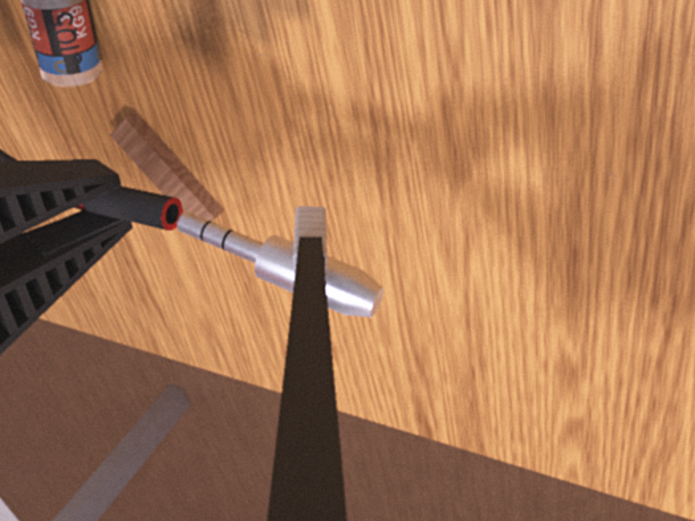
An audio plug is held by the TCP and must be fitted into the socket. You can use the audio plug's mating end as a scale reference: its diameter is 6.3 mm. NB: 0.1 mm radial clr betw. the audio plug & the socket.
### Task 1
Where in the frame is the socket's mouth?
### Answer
(172,214)
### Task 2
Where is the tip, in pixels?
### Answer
(181,220)
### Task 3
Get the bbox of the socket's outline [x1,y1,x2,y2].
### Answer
[165, 203, 178, 224]
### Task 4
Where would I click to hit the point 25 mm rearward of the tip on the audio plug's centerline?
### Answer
(252,250)
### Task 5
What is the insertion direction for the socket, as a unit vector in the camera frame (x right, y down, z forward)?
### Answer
[-0.90, -0.20, 0.40]
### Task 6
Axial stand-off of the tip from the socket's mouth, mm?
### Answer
5 mm
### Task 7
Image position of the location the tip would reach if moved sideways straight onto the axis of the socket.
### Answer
(184,216)
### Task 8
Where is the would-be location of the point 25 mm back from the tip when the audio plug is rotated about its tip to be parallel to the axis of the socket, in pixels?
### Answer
(253,237)
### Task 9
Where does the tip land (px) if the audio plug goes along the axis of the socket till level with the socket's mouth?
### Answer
(169,217)
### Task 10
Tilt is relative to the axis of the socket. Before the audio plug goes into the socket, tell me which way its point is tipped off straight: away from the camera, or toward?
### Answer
Toward
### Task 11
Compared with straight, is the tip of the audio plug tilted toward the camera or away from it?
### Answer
The tip is tilted 4° toward the camera.
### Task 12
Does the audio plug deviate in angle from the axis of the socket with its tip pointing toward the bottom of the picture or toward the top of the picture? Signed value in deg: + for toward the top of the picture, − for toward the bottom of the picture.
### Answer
+8
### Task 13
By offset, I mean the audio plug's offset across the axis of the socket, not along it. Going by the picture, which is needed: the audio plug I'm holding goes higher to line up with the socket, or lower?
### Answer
higher
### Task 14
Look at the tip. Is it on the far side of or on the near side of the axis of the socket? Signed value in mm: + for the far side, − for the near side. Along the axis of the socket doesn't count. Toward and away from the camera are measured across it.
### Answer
-1
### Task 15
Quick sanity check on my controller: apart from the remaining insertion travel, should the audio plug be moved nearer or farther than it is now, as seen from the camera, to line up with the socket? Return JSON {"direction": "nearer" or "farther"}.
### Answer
{"direction": "farther"}
